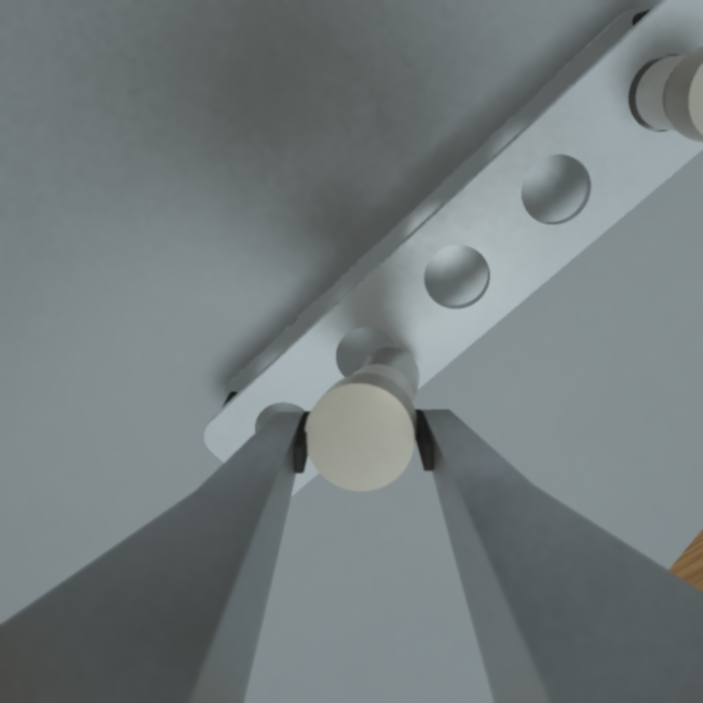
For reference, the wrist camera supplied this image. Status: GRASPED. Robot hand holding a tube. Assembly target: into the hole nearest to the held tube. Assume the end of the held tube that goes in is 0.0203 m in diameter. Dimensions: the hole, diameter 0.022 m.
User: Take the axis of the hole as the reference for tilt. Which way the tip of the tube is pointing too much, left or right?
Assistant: It points too much to the right.

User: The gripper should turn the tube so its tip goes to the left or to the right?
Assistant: So the tip goes to the left.

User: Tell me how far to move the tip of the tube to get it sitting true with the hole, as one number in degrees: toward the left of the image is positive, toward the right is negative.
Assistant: 5.6°

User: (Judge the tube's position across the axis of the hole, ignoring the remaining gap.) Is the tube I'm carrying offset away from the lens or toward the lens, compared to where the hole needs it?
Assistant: It's offset away from the lens.

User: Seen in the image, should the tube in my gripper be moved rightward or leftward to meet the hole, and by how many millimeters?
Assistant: Leftward, 7.8 mm

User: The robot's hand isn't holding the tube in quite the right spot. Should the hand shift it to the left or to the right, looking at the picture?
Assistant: It should shift it to the left.

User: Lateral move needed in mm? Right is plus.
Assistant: -7.8 mm

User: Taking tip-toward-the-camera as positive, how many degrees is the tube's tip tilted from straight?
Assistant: -12.9 degrees
